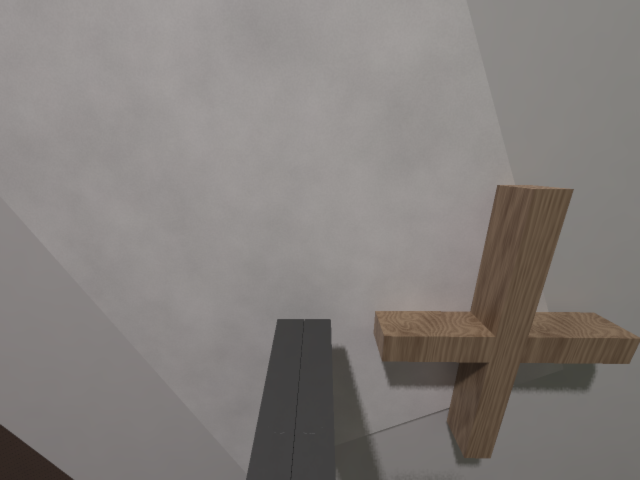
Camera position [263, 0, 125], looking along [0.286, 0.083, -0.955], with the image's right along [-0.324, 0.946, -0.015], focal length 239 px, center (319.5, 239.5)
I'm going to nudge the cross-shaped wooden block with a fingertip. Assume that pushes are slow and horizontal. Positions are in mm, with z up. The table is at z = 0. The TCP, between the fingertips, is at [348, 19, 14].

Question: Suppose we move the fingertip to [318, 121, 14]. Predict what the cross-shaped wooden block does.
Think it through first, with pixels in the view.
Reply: The push goes from [305, 330] to [497, 339].
In the view, it goes mostly right.
The center of mass is at [493, 335]. Projected to the push's height, it's at [497, 339].
The push's line passes through the center of mass.
Pushing right, through the center of mass, slides it with almost no turn.
Answer: It slides along with almost no turn.
